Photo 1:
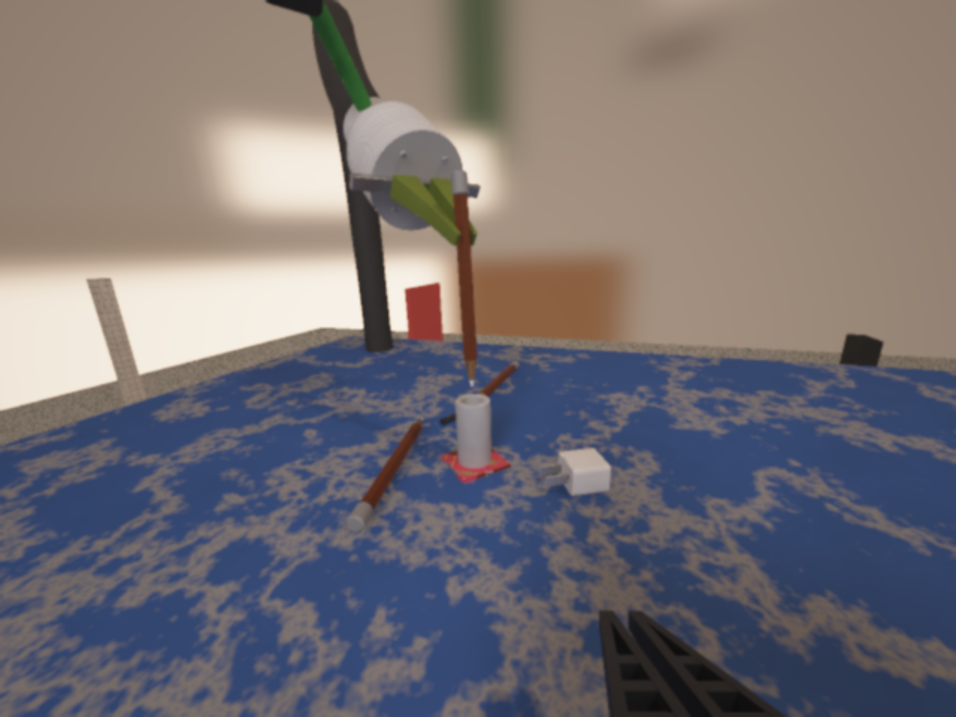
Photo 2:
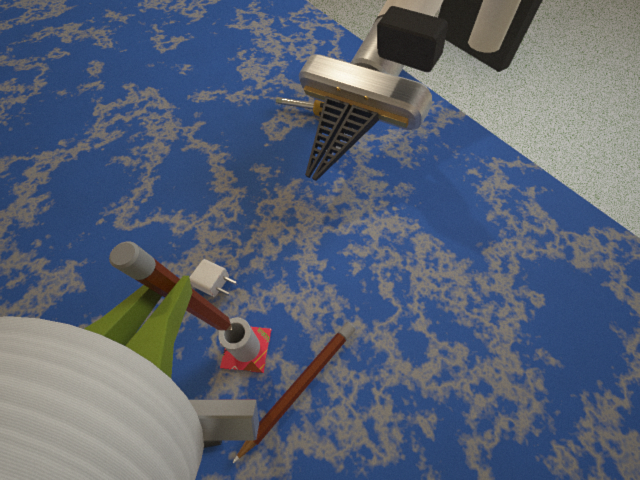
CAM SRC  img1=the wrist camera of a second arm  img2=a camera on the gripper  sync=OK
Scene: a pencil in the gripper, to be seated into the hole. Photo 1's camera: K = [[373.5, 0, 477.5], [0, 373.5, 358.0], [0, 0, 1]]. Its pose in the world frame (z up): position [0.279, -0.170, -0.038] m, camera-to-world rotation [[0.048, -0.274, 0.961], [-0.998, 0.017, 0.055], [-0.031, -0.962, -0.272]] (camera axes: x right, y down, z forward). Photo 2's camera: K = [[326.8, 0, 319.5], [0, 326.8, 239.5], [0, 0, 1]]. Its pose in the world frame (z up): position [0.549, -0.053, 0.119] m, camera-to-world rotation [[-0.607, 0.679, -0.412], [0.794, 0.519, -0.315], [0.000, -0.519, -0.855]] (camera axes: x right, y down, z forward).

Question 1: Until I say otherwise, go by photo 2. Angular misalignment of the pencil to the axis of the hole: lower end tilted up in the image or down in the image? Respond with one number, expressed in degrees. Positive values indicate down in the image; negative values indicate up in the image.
-5
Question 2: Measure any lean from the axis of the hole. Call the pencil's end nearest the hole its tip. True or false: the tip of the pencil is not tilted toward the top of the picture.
False
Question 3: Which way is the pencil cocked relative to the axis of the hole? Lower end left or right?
Right
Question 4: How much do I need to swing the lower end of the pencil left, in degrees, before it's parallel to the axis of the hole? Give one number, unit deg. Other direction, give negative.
+2
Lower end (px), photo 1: x=472, y=386
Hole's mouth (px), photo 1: x=472, y=400
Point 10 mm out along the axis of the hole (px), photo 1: x=472, y=387
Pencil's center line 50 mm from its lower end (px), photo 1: x=468, y=317
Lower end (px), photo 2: x=231, y=329
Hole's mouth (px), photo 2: x=234, y=333
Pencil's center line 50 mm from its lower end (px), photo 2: x=209, y=314
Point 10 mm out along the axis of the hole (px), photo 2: x=231, y=329
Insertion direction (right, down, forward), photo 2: [0.00, 0.52, 0.85]
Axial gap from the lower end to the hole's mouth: 10 mm
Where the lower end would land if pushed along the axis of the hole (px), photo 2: x=234, y=332
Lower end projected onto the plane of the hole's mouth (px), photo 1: x=472, y=400
